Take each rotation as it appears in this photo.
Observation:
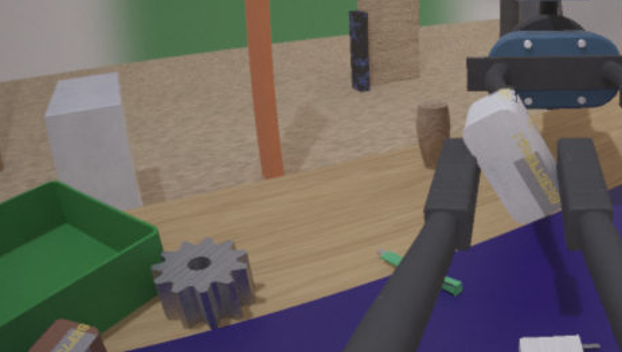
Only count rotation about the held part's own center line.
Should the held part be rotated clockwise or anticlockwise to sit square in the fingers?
Clockwise

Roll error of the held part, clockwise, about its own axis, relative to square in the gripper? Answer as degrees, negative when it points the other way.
-27.9
